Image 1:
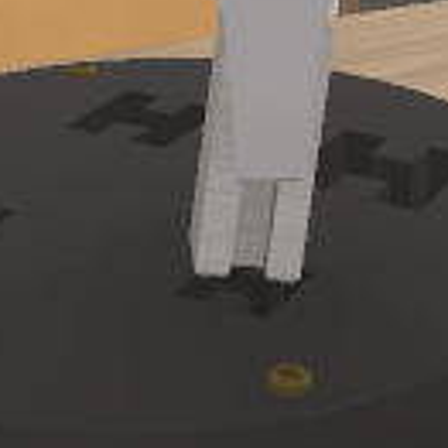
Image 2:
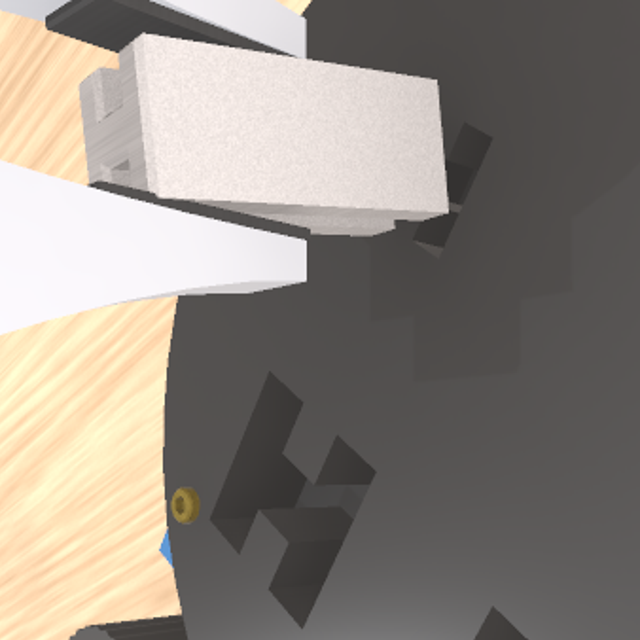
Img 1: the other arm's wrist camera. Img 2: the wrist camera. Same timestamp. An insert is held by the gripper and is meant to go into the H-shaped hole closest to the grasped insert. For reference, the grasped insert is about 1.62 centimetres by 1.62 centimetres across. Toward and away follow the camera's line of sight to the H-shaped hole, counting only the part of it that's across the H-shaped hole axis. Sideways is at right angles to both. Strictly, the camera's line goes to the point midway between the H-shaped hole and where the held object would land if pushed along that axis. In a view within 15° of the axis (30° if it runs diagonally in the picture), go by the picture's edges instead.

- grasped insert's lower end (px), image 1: (242, 261)
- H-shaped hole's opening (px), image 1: (244, 283)
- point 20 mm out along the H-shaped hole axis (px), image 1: (245, 167)
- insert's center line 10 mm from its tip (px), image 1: (250, 201)
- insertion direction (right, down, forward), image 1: [-0.02, 0.97, 0.26]
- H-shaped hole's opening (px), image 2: (425, 174)
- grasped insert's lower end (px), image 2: (406, 162)
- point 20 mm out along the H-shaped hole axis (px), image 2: (311, 139)
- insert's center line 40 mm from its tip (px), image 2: (112, 135)
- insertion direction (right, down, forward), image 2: [0.69, 0.01, 0.73]
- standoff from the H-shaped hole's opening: 4.1 mm
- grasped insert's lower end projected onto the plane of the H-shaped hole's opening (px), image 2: (428, 169)
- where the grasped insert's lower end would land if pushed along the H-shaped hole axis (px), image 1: (242, 285)

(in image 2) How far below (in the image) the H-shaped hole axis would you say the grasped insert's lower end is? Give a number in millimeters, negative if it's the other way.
-0.8

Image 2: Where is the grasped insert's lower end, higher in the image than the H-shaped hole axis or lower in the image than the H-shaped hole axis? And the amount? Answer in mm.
higher, 0.8 mm

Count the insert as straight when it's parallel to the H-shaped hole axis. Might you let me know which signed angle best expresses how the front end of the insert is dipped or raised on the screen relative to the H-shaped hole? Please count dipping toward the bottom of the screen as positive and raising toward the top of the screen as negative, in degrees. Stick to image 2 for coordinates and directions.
-9°

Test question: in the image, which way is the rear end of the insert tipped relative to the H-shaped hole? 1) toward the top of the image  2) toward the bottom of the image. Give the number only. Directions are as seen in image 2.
2

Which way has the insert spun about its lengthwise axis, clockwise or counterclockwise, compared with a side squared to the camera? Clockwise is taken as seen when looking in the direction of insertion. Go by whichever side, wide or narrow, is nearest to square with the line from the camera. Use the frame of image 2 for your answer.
counterclockwise

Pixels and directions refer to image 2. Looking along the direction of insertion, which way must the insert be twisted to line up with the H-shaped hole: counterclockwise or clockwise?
clockwise

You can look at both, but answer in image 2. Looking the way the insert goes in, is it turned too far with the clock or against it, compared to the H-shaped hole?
Against it

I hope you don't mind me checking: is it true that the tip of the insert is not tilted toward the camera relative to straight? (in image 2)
No

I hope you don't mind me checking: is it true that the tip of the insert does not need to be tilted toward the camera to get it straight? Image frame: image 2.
Yes
